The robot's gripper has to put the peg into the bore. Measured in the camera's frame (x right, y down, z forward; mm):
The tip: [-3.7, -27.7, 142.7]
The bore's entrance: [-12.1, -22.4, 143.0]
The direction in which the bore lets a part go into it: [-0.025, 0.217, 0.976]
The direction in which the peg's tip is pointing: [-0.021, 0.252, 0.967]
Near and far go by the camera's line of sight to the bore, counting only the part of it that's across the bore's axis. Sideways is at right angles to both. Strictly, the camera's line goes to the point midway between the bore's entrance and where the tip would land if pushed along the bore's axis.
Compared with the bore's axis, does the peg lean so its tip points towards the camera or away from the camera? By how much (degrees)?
towards, 2.1°
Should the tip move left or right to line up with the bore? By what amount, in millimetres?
left, 8.7 mm
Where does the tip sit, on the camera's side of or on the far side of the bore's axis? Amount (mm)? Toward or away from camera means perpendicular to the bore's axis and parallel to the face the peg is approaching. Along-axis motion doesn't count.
far side, 4.3 mm
